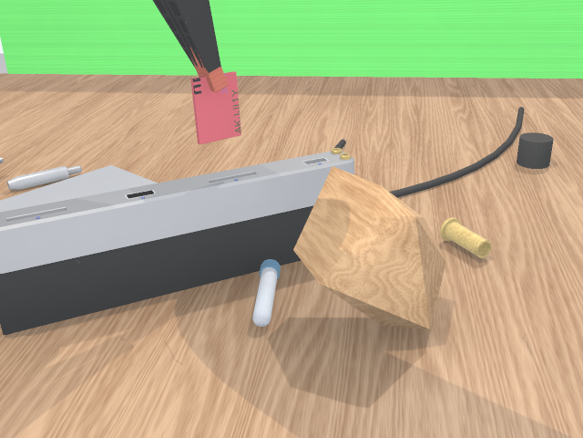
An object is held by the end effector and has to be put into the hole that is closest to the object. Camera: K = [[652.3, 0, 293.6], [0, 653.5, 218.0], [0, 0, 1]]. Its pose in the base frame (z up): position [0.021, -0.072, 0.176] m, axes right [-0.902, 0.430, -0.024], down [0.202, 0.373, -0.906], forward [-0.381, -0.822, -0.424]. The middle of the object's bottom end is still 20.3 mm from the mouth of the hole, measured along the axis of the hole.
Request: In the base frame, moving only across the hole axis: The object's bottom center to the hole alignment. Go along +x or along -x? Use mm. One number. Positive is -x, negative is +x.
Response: 4.7
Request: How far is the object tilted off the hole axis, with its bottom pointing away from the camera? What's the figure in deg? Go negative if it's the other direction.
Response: -3
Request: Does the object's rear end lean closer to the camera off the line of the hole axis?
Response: No
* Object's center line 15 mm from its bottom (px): (217, 109)
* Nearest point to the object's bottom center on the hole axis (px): (230, 139)
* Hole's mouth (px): (232, 176)
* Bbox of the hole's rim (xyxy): [207, 171, 257, 182]
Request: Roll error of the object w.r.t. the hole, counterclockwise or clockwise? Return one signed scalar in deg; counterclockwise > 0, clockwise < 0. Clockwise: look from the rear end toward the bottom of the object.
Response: 11
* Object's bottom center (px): (219, 139)
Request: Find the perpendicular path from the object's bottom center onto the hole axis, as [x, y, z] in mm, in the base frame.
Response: [-4.7, 1.7, 0.0]
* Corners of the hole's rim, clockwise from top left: (207, 180), (254, 171), (257, 173), (210, 182)
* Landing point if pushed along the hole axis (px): (222, 177)
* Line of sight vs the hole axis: 69 degrees
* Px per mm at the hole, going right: 2.0
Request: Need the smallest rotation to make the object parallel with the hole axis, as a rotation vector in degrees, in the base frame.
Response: [-3, 0, 0]
